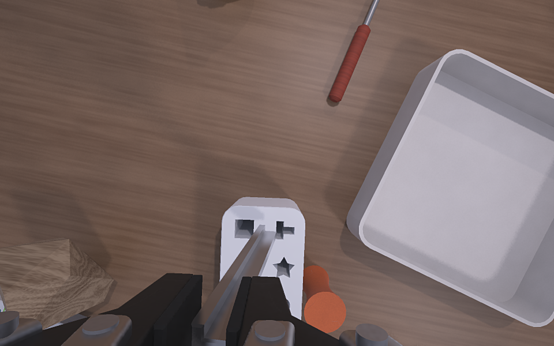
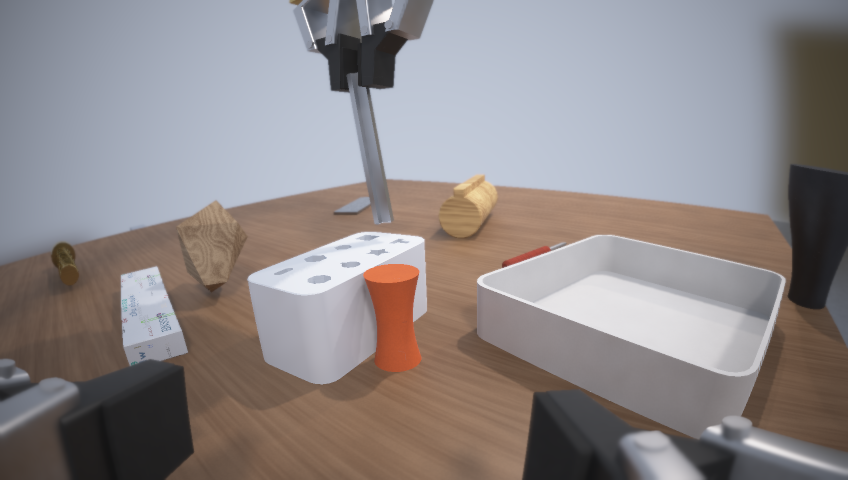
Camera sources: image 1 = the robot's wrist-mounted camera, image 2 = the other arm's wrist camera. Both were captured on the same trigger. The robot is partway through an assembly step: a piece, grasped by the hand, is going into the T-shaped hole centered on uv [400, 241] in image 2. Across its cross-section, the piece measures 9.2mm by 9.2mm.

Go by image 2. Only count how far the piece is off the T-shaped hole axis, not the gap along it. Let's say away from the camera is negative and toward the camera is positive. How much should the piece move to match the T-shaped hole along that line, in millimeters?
+5.9 mm

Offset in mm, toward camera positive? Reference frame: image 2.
-5.9 mm

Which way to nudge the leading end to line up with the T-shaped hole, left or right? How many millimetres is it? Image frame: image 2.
right, 7.6 mm

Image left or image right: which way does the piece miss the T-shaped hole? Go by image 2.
Image left

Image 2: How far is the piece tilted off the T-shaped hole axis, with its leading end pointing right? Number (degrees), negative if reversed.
+7

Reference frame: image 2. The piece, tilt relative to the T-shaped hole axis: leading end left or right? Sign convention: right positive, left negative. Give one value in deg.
+7

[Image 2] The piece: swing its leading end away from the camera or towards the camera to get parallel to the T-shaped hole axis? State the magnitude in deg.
away, 2 degrees

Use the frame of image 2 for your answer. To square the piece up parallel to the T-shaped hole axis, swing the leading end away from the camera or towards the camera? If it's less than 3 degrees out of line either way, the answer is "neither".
neither
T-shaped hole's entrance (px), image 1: [285, 230]
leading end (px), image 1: [267, 233]
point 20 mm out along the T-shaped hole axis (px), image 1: [286, 240]
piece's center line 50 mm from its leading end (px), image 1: [246, 275]
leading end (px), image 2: [386, 222]
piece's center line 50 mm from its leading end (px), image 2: [369, 133]
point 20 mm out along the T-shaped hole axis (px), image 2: [398, 205]
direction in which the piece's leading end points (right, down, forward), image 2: [0.17, 0.96, 0.24]
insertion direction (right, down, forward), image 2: [0.04, 0.96, 0.26]
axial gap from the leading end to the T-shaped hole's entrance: 10.1 mm
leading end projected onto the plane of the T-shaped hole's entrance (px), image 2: [387, 239]
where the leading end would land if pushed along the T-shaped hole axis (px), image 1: [268, 228]
